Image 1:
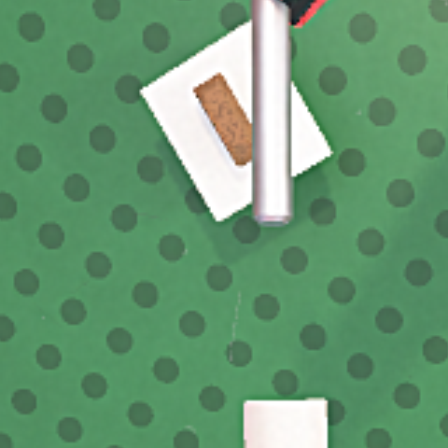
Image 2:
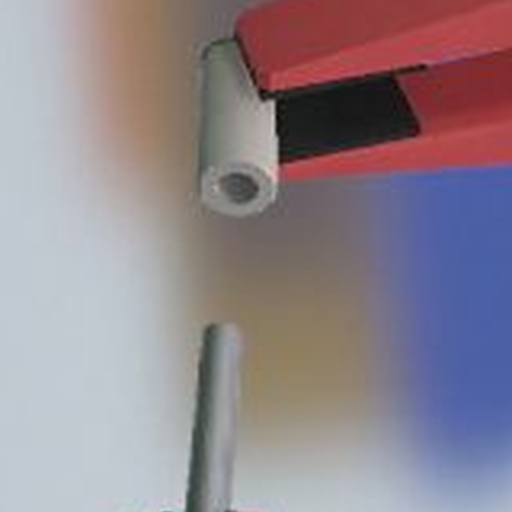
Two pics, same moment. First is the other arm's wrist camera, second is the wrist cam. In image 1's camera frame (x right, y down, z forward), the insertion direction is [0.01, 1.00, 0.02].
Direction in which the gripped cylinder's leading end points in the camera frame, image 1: [0.01, 1.00, -0.04]
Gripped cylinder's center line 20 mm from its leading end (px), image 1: (271, 102)
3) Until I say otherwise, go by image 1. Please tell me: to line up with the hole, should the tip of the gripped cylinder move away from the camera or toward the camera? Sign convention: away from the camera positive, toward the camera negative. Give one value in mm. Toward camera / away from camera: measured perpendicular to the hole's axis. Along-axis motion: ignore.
-2
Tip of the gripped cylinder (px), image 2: (223, 330)
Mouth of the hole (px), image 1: (285, 400)
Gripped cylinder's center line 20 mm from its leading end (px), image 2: (213, 437)
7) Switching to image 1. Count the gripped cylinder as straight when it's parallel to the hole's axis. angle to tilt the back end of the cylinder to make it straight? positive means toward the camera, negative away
+3°
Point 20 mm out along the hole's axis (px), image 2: (236, 279)
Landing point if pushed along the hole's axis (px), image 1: (274, 400)
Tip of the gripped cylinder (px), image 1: (272, 223)
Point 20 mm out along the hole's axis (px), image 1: (283, 276)
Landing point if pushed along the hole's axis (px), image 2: (225, 197)
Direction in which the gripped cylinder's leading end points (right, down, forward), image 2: [0.00, -0.83, 0.56]
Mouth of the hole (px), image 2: (236, 189)
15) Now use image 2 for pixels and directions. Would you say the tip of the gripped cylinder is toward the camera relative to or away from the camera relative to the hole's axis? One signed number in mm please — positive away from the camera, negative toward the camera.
2
